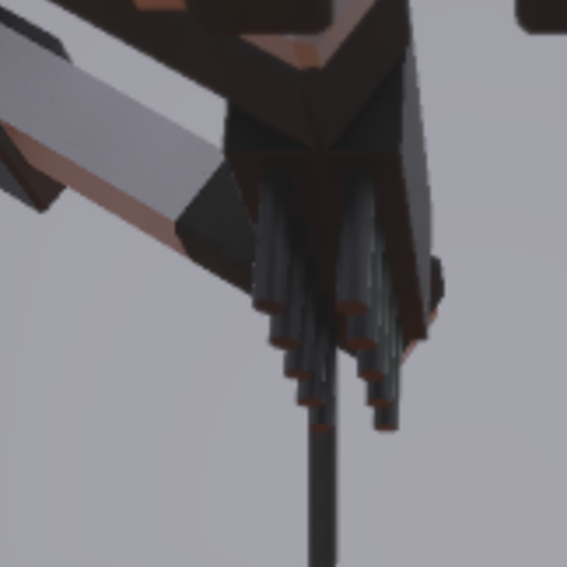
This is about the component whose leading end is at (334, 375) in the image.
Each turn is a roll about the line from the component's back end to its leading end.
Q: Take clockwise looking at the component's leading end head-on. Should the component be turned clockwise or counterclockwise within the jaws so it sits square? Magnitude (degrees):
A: Counterclockwise, 1°
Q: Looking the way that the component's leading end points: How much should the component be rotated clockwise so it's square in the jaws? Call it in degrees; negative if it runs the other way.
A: 1
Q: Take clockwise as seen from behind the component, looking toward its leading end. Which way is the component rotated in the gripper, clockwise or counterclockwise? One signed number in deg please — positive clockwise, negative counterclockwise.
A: -1
